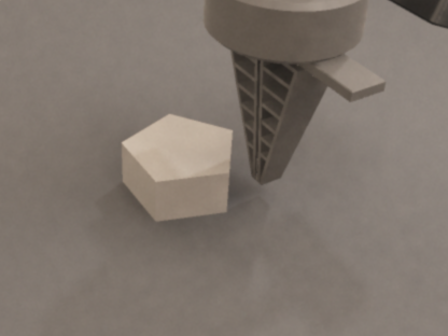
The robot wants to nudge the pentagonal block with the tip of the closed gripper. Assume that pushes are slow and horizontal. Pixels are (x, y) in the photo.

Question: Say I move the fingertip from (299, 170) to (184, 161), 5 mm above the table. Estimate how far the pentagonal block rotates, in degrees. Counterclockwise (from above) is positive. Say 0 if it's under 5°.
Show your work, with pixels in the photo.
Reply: In the photo, it goes mostly left.
The center of mass is at (181, 166). Projected to the push's height, it's at (181, 178).
The push's line passes above the center of mass.
Pushing left, above the center of mass, turns it counterclockwise.
Answer: 42
